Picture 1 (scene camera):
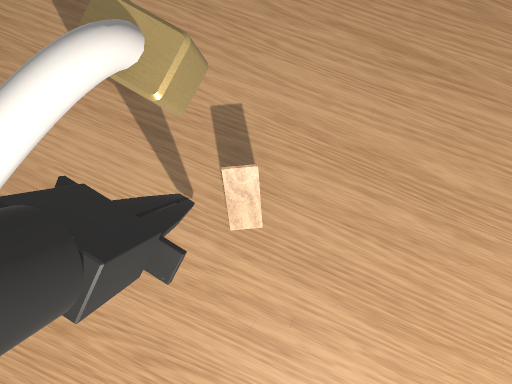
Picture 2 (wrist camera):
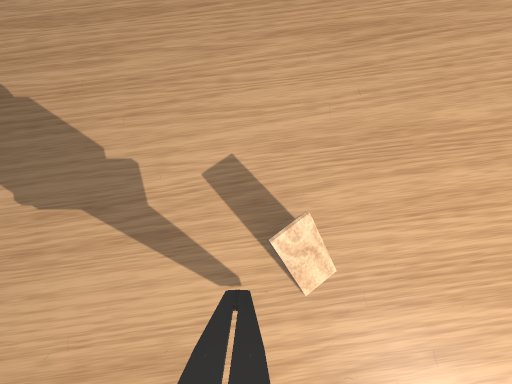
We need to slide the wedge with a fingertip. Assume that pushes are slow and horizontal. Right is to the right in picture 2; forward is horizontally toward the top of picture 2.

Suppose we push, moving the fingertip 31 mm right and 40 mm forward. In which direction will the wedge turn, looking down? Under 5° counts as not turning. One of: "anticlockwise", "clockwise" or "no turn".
clockwise
